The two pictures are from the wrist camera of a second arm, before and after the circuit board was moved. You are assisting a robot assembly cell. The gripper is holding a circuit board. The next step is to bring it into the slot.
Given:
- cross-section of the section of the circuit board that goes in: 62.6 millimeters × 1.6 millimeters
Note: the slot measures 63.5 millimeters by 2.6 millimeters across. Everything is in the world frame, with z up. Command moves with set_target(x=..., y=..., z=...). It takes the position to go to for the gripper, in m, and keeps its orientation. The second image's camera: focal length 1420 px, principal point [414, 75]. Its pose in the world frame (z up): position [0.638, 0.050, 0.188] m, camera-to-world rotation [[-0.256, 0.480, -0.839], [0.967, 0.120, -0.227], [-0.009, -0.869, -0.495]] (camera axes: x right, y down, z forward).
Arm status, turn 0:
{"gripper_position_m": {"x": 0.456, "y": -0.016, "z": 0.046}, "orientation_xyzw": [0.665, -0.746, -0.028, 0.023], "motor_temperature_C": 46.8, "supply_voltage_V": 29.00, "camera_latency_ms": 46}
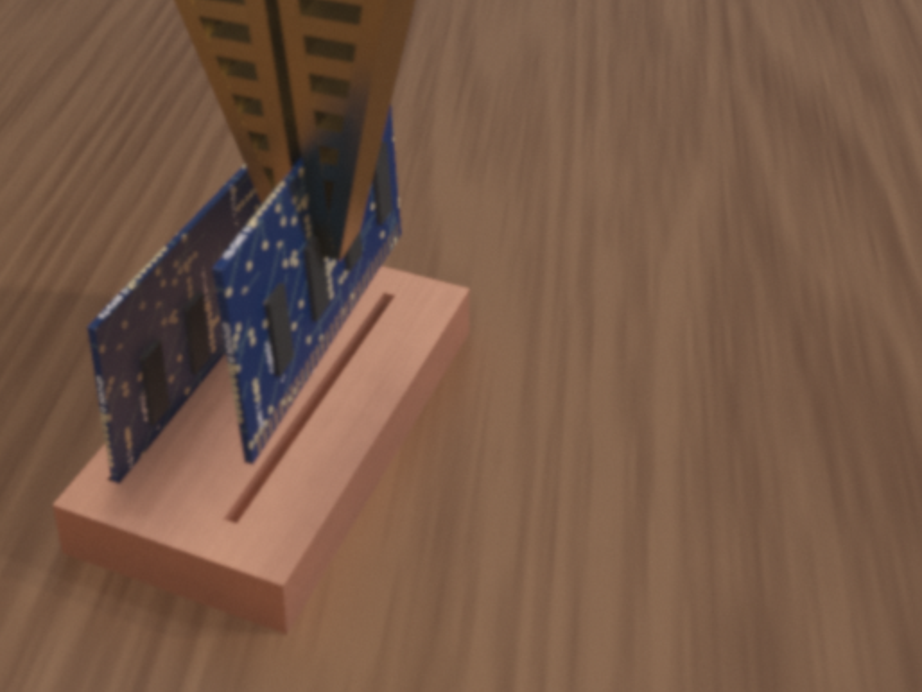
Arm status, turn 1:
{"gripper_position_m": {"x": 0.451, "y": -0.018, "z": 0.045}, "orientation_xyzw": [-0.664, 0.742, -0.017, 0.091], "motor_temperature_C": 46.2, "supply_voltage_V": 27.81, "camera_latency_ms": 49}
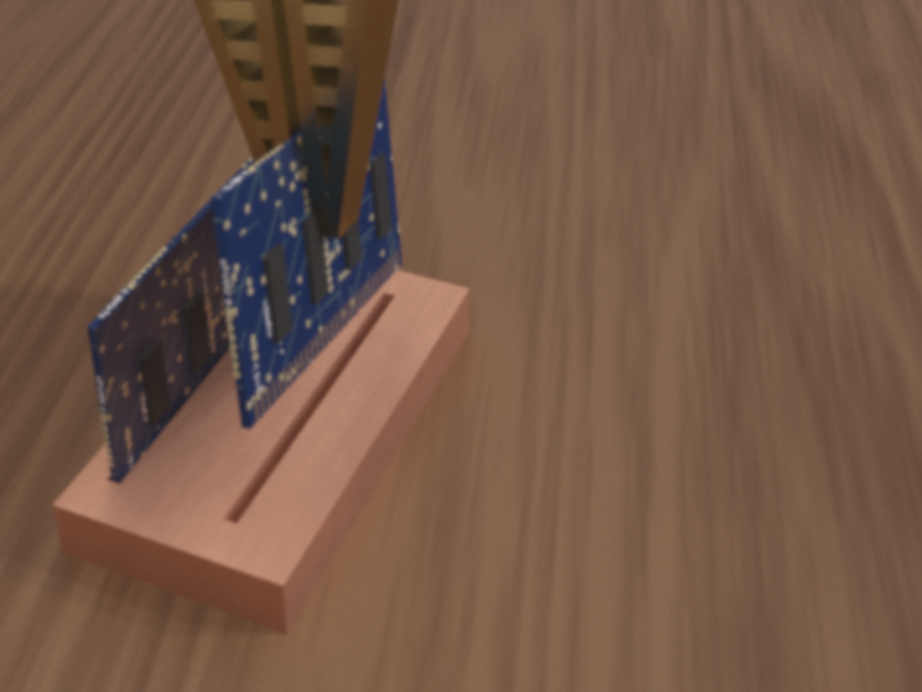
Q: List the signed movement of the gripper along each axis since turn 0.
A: {"x": -0.005, "y": -0.002, "z": -0.001}
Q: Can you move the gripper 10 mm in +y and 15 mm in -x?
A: set_target(x=0.436, y=-0.008, z=0.045)
